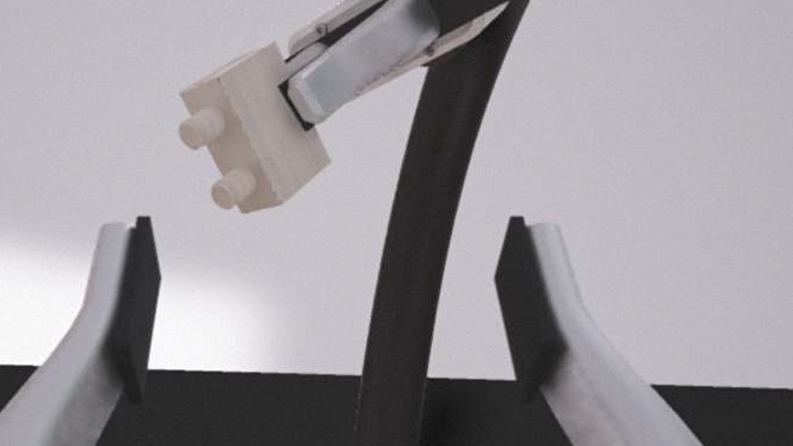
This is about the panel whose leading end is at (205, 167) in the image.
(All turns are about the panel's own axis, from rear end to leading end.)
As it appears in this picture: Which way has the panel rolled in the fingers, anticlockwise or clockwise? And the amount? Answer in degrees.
Clockwise, 7 degrees
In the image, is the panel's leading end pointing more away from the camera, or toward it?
Toward
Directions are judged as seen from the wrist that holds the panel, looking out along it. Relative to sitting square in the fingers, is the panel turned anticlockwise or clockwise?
Anticlockwise
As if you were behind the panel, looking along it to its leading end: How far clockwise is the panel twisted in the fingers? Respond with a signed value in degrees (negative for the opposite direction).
-7
